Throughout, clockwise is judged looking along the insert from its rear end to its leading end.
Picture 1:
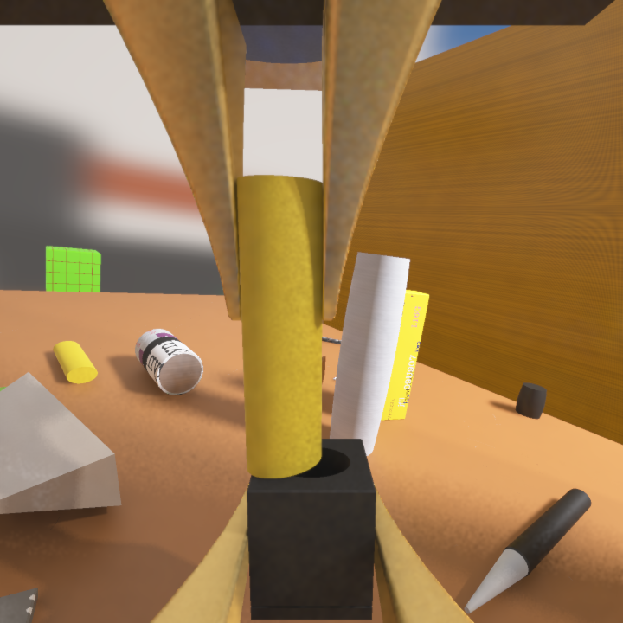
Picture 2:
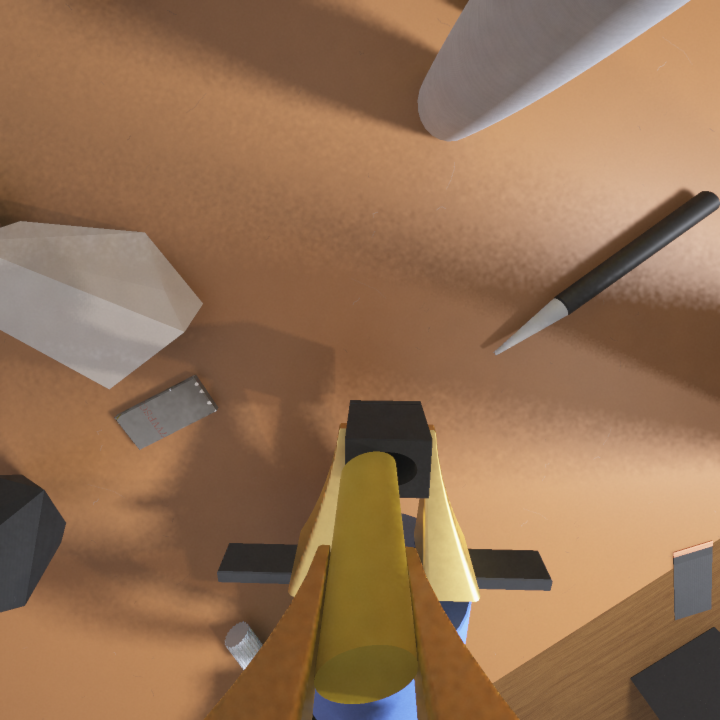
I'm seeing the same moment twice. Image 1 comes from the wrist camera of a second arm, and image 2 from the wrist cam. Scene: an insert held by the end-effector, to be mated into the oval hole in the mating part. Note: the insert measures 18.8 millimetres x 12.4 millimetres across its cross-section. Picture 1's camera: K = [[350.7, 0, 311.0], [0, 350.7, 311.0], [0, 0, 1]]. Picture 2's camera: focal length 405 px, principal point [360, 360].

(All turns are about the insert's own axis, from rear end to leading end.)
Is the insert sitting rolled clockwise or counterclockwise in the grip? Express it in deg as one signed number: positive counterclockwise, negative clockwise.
+25

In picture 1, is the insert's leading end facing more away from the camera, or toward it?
Away

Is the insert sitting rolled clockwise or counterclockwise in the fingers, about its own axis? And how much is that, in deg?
25° counterclockwise
